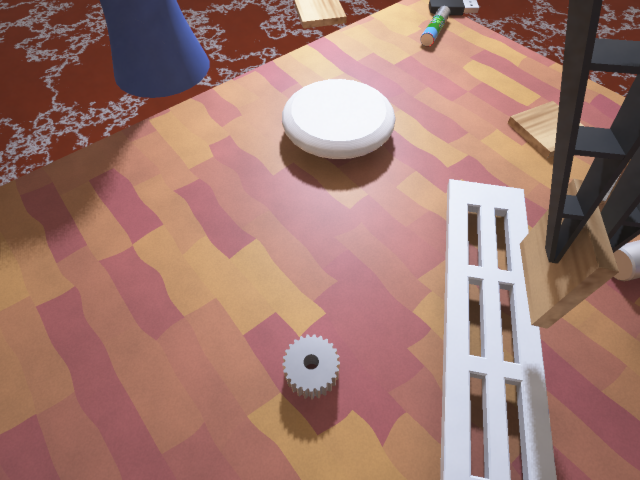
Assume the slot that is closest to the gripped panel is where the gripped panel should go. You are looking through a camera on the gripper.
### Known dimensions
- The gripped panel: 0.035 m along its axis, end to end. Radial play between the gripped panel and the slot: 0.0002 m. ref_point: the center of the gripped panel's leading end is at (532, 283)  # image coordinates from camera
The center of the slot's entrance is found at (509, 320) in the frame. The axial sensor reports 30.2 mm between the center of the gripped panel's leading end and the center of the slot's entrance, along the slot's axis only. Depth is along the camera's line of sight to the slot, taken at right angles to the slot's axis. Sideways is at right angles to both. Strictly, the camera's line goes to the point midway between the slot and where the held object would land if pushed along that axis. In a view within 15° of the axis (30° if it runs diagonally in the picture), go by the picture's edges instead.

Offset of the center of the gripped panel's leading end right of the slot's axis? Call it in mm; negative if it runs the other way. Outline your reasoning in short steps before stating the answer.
Leading end at (532, 283), slot at (509, 320)
Gap along the axis ≈ 30.2 mm
Pushed straight in, it lands at (502, 317)
Its miss has a component of 7.3 px left
Scale that way ≈ 2.65 px/mm
Offset = 7.3 / 2.65 = 2.8 mm
So: -2.8
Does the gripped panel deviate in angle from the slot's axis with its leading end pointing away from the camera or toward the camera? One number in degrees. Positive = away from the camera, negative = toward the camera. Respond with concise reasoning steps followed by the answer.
If it were straight, the gripped panel would be seen about 38° from end-on
It's seen about 45° from end-on
Its back end leans 45 - 38 = 7° away from the camera, so its leading end points toward the camera
So: -7
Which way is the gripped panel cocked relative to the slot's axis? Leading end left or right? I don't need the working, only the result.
left
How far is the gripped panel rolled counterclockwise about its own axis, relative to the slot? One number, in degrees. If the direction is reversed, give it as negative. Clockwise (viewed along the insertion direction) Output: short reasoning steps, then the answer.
Across its leading end, its midline runs from (524, 281) to (539, 285)
Matched to the slot, that would run from (524, 281) to (539, 285)
So it's rolled about 0°
So: 0
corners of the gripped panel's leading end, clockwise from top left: (519, 244), (533, 247), (547, 329), (530, 325)
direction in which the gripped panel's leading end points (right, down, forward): [-0.11, 0.61, 0.79]
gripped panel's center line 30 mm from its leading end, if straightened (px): (574, 235)
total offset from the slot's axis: 3.0 mm
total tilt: 7 degrees
